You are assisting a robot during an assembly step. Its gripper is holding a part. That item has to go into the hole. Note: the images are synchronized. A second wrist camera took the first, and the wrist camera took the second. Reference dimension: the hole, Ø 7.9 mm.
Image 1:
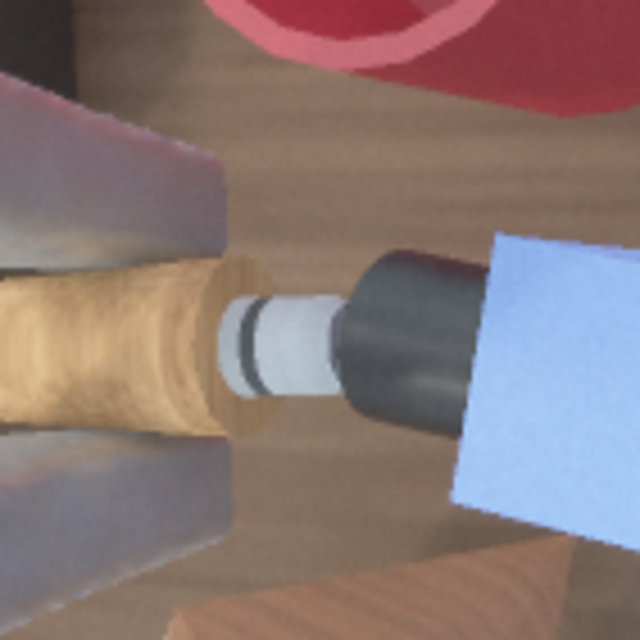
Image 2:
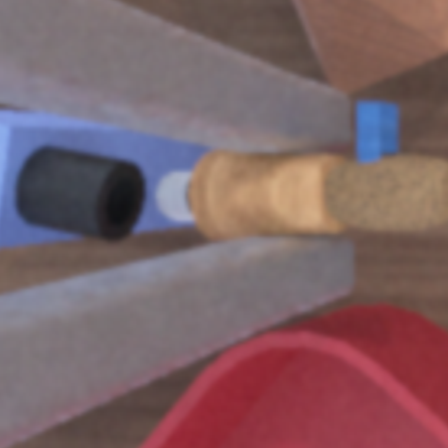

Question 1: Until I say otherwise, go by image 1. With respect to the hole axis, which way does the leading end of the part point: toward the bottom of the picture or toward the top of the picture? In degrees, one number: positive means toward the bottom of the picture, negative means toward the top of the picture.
-13

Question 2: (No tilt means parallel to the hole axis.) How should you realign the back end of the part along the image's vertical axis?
Tilt it up

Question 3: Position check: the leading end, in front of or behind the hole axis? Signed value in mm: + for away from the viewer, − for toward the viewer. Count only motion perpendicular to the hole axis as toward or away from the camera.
3.2

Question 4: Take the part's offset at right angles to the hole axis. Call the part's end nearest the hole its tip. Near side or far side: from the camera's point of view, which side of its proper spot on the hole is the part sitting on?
Far side

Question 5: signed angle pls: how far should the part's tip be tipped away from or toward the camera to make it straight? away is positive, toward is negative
-7°

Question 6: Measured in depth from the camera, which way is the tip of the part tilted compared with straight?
Away from the camera

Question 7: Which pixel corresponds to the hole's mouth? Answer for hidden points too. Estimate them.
(392, 335)

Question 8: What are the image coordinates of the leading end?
(348, 345)

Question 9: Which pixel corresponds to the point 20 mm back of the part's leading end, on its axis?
(117, 349)

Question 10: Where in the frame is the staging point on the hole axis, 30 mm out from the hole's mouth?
(82, 265)

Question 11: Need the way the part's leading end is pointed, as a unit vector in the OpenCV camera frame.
[0.96, -0.01, -0.27]

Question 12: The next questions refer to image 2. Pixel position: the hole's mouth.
(121, 201)

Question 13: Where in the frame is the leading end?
(170, 196)

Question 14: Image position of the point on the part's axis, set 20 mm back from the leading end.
(282, 194)

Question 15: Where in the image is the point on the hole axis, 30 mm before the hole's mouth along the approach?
(304, 238)

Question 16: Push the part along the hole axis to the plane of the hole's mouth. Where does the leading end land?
(135, 189)

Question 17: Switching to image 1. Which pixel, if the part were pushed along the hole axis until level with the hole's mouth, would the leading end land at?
(412, 360)
